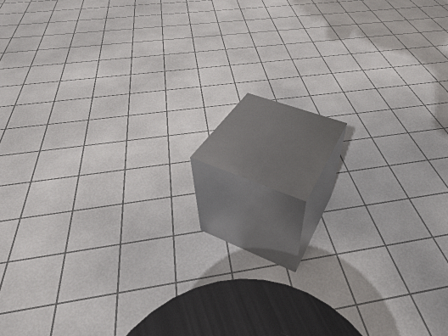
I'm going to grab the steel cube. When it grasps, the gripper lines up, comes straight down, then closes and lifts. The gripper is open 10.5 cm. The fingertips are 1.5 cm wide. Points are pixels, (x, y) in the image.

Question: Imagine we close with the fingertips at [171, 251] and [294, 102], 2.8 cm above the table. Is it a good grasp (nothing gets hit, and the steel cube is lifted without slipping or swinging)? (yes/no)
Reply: yes
